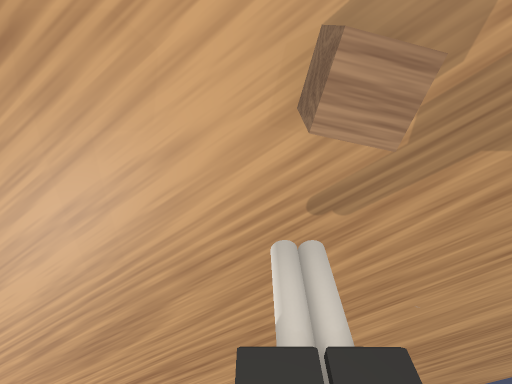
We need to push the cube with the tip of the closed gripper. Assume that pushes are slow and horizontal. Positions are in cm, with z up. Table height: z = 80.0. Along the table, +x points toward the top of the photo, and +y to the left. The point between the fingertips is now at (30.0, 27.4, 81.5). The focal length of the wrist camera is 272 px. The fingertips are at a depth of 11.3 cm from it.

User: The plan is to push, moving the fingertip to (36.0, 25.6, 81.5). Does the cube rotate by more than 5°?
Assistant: Yes
